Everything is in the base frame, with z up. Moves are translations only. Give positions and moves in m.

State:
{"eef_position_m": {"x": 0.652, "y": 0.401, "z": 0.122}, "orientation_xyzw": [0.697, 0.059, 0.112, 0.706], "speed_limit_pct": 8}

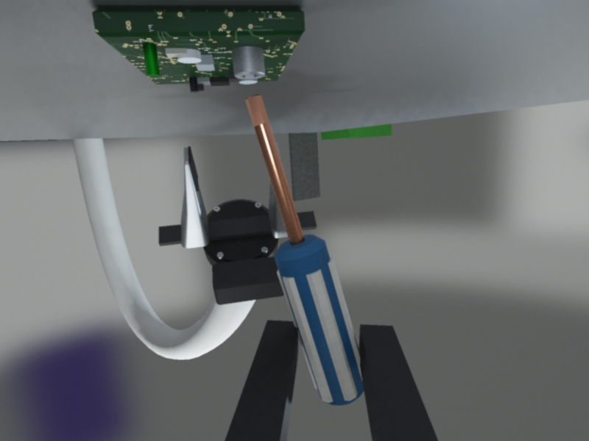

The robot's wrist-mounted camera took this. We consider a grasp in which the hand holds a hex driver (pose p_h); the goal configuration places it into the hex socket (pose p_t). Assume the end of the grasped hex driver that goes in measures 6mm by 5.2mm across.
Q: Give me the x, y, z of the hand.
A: {"x": 0.652, "y": 0.401, "z": 0.122}
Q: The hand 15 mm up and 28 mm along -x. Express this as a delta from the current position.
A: {"x": -0.028, "y": 0.000, "z": 0.015}
